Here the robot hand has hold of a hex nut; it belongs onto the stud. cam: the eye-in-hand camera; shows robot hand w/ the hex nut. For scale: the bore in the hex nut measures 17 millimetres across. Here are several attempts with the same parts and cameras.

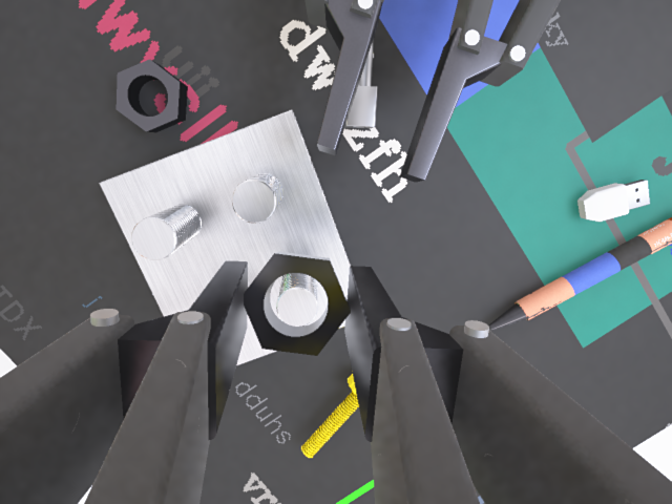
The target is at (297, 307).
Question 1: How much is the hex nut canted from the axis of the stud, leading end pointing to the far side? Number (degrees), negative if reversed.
+10
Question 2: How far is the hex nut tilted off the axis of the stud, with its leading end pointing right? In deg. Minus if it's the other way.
+3
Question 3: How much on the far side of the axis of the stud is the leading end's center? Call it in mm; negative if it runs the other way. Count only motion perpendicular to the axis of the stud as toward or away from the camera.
-14
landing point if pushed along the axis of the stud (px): (301, 270)
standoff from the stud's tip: 32 mm

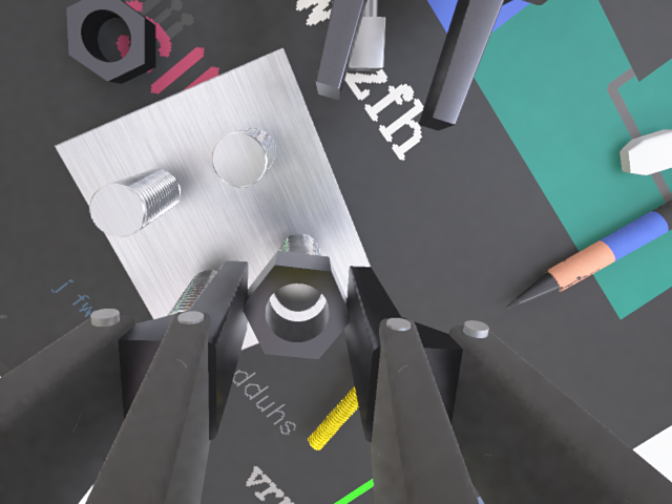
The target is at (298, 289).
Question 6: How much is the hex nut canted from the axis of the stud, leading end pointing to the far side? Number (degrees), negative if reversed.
0
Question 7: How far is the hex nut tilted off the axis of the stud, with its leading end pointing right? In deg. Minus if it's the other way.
0
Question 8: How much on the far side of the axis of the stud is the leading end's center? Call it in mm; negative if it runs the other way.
0
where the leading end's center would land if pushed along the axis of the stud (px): (298, 288)
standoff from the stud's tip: 5 mm

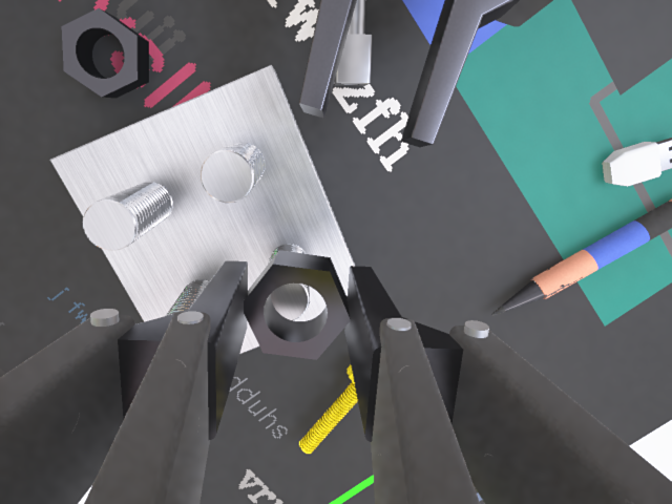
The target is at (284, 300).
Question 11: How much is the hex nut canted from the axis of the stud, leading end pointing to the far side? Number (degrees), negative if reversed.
0
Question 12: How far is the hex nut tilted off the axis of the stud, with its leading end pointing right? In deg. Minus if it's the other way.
+4
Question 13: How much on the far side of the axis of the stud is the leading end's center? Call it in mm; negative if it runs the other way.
-6
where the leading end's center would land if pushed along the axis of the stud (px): (299, 284)
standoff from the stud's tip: 9 mm

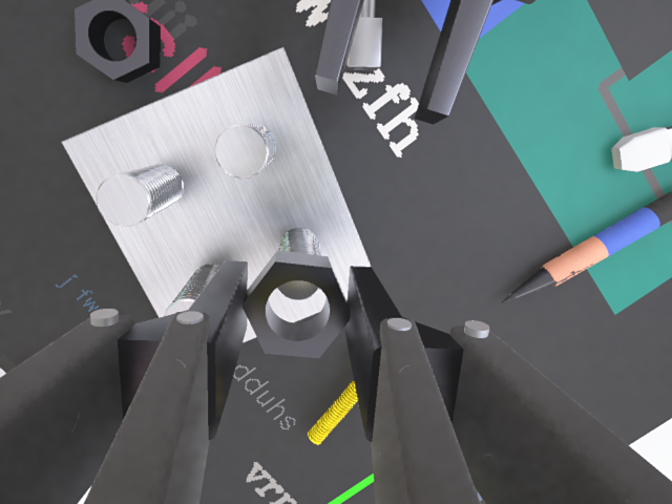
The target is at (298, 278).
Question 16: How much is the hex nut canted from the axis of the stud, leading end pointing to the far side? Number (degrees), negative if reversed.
+3
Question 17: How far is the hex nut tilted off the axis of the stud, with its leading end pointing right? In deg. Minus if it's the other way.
-1
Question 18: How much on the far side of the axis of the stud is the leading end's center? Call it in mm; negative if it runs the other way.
+2
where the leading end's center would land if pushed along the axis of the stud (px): (297, 284)
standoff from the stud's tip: 10 mm

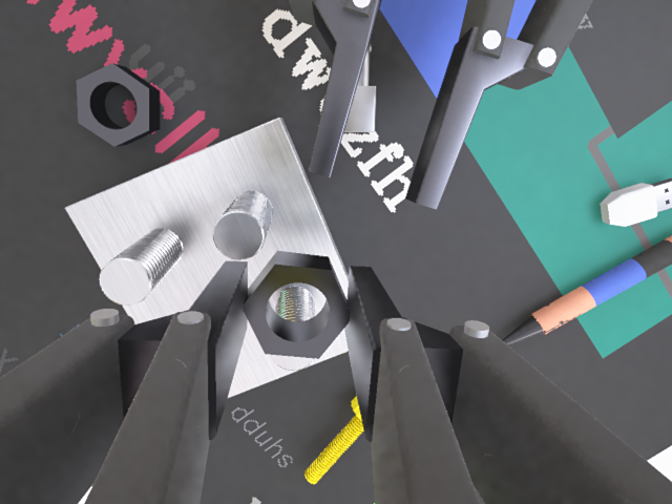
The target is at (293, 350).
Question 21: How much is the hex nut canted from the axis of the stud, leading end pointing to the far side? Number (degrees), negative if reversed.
+1
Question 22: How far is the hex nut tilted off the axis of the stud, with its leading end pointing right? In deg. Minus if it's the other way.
-1
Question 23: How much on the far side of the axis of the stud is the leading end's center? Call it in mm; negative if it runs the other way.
-23
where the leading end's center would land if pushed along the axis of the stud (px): (298, 284)
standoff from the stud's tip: 9 mm

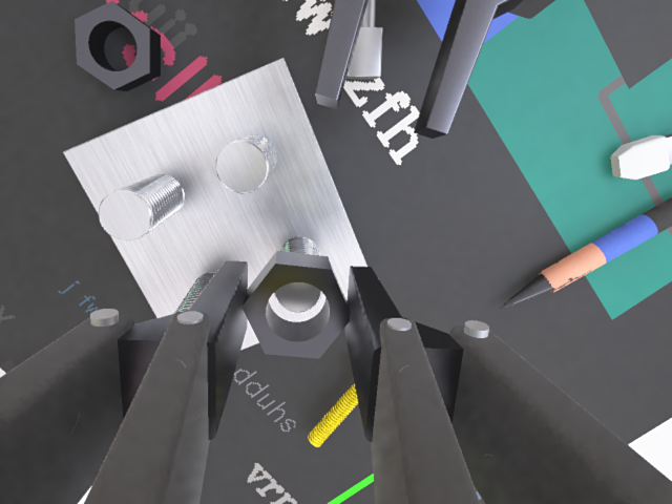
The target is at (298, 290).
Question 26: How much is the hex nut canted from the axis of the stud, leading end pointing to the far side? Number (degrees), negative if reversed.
+2
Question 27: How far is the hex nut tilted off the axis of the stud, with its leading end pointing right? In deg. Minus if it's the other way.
-2
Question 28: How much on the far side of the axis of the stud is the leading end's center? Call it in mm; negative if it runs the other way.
-3
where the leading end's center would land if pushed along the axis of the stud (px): (297, 282)
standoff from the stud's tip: 10 mm

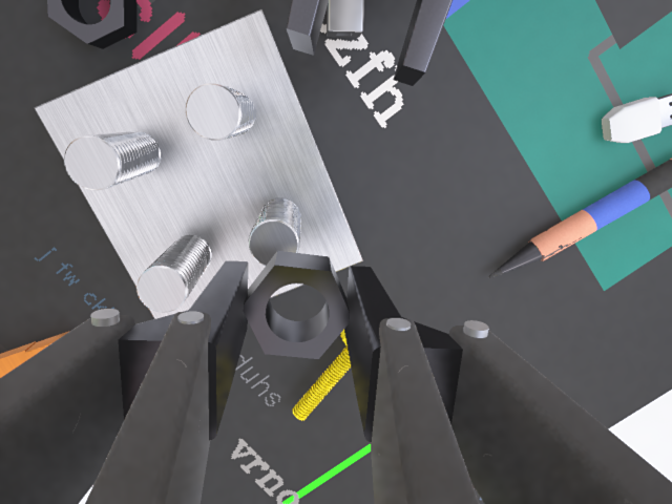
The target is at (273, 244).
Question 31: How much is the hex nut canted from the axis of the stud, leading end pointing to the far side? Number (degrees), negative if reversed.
0
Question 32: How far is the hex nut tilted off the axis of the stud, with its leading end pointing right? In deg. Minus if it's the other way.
0
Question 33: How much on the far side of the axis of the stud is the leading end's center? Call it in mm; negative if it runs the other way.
+11
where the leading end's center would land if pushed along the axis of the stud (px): (298, 283)
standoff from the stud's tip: 10 mm

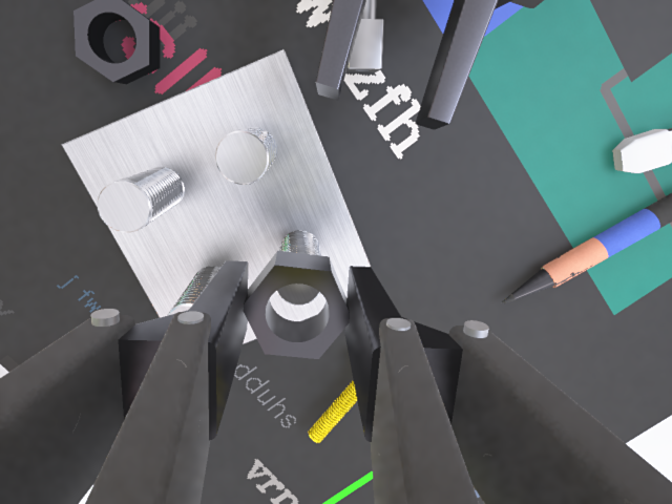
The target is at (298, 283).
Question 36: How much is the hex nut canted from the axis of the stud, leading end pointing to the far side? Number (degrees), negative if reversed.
0
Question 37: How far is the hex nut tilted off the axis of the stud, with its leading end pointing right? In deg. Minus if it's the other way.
0
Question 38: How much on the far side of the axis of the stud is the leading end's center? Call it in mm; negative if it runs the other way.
0
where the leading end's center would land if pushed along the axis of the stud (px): (298, 283)
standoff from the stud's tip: 10 mm
